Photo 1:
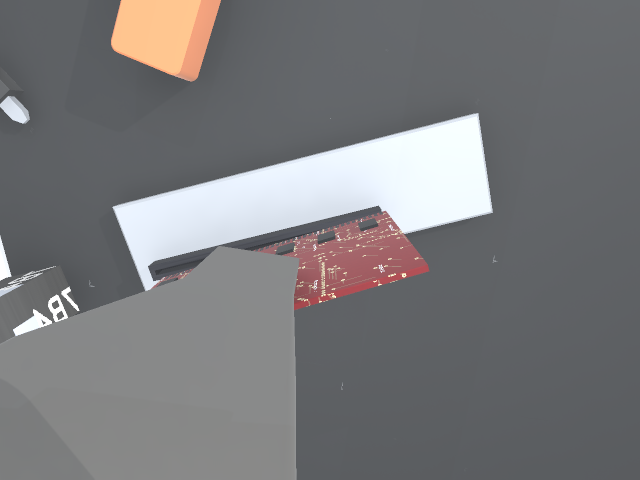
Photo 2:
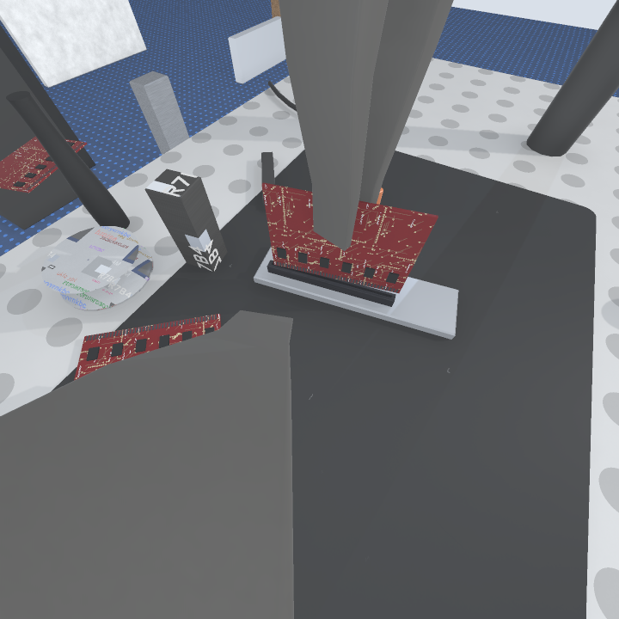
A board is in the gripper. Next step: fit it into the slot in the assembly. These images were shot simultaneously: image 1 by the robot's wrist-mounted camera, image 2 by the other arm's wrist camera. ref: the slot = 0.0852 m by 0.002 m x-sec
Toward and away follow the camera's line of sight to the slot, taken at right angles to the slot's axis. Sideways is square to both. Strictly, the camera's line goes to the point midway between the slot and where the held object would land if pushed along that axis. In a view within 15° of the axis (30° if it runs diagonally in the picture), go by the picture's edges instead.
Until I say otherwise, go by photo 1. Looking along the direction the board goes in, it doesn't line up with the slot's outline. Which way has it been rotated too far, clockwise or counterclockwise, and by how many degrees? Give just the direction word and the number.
counterclockwise 3

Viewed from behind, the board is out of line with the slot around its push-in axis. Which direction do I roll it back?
Clockwise

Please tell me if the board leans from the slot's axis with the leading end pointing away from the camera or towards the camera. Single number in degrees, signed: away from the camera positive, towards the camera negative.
0

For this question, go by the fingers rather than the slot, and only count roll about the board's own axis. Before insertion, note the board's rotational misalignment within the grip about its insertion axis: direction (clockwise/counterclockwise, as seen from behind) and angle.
Counterclockwise, 26°

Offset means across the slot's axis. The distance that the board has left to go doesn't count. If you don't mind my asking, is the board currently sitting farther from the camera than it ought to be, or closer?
closer
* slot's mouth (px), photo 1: (264, 246)
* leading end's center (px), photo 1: (272, 246)
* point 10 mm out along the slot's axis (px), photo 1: (261, 254)
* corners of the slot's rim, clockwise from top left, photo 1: (158, 269), (372, 217), (373, 222), (160, 274)
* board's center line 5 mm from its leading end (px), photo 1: (271, 250)
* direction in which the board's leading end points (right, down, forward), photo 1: [-0.01, -0.26, 0.96]
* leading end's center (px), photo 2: (334, 277)
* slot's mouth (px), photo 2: (329, 279)
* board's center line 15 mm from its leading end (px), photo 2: (337, 262)
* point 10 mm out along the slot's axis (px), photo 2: (330, 269)
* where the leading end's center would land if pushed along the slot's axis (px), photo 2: (334, 280)
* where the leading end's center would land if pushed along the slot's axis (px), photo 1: (273, 244)

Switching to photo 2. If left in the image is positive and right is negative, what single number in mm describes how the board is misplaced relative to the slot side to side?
-3.4 mm

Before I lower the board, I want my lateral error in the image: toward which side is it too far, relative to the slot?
The right.
